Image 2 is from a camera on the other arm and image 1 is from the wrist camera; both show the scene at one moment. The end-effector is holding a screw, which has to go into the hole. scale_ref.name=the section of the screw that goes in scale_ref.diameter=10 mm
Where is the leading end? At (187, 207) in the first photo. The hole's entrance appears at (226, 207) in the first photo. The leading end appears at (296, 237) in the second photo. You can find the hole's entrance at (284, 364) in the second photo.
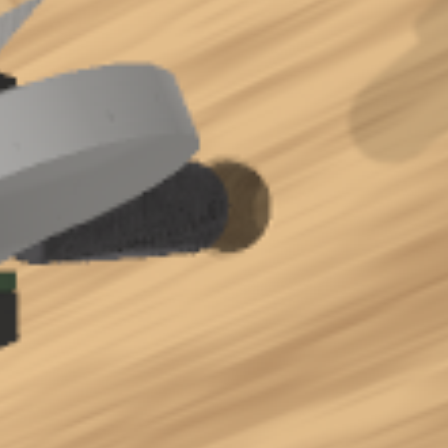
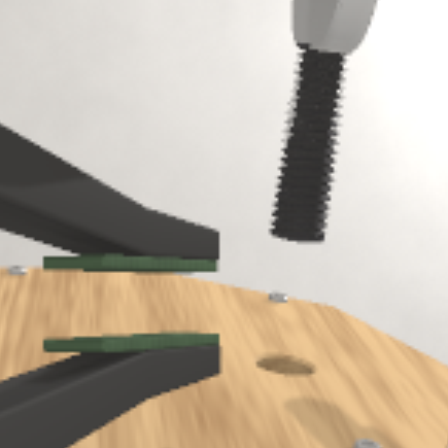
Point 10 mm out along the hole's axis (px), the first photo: (193, 205)
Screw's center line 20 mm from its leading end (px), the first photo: (99, 208)
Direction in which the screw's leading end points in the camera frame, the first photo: [0.44, 0.00, 0.90]
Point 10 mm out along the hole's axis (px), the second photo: (293, 312)
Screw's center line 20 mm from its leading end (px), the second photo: (313, 122)
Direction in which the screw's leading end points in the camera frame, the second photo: [-0.14, 0.97, 0.21]
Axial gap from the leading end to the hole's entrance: 24.5 mm
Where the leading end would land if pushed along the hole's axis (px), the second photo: (276, 371)
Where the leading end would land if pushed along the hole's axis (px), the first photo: (269, 209)
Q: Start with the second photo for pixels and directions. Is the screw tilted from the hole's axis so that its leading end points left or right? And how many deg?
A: 1 degree right
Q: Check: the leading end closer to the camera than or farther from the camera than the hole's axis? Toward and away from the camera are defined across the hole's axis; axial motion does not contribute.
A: Closer
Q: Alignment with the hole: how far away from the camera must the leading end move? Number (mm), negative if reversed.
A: +5.1
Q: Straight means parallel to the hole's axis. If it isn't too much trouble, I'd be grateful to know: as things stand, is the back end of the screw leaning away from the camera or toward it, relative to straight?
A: Away
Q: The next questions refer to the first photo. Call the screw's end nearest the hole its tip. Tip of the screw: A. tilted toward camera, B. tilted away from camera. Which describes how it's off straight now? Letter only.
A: A
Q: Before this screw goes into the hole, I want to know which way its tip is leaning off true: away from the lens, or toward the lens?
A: Toward the lens
